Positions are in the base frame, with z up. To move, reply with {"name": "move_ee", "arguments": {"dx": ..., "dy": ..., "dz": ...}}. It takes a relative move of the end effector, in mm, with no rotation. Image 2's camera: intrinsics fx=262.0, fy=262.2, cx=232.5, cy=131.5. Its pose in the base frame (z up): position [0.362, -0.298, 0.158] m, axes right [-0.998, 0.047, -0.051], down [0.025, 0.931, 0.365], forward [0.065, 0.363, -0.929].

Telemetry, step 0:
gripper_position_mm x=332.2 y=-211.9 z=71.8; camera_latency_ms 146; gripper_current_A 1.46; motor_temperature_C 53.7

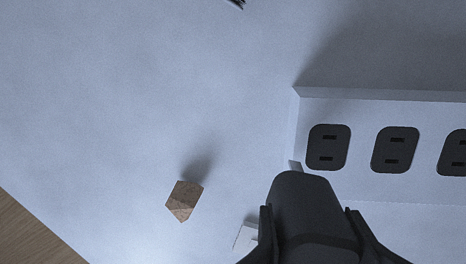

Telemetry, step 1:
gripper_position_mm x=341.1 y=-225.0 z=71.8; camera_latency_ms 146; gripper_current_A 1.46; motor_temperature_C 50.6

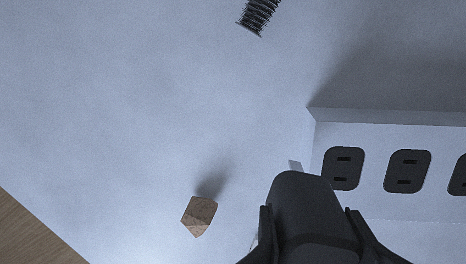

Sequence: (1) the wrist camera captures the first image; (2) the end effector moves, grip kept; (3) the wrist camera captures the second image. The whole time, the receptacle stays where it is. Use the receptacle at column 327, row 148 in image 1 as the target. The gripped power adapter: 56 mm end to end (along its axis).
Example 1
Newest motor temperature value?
50.6 C

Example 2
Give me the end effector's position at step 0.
x=332.2 y=-211.9 z=71.8

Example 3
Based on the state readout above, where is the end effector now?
x=341.1 y=-225.0 z=71.8

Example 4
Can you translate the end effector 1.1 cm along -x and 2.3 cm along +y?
{"name": "move_ee", "arguments": {"dx": -11.0, "dy": 23.0, "dz": 0.0}}
